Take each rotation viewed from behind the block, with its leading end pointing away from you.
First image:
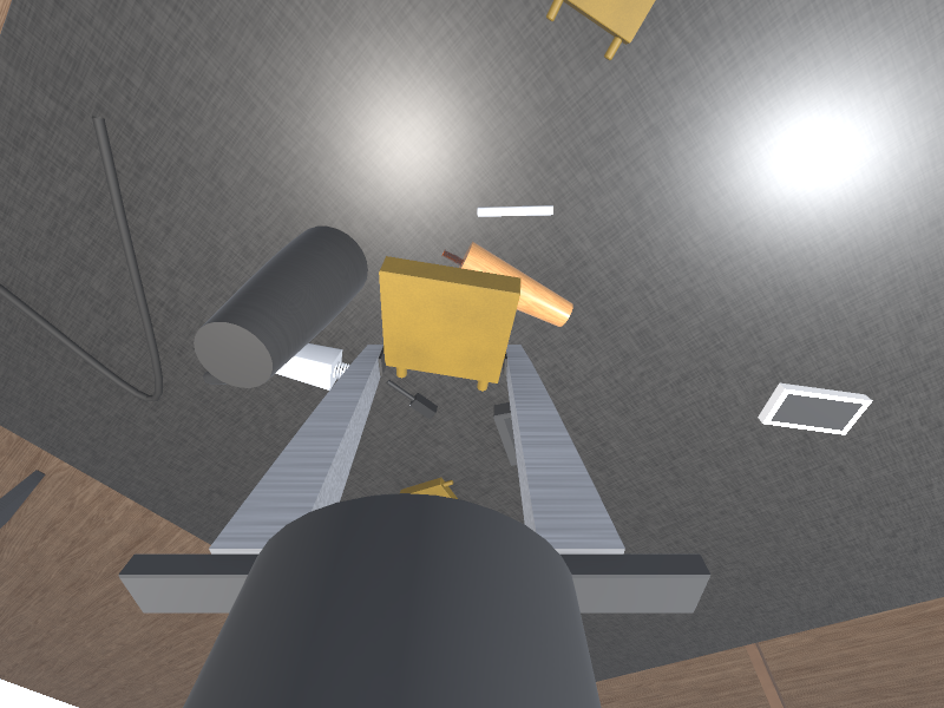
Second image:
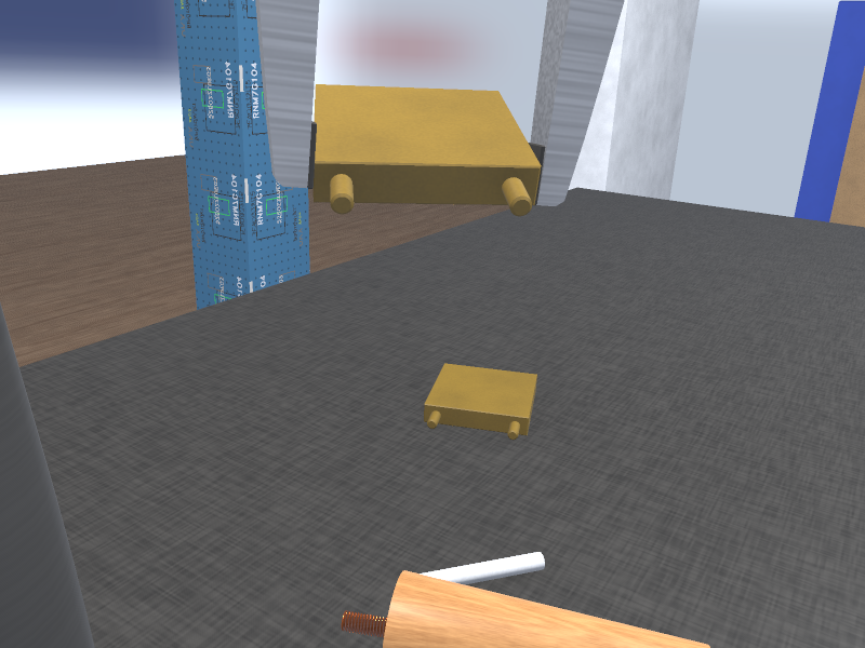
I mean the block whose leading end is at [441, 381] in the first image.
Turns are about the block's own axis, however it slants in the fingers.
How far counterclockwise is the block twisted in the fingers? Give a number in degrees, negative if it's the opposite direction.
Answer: -7
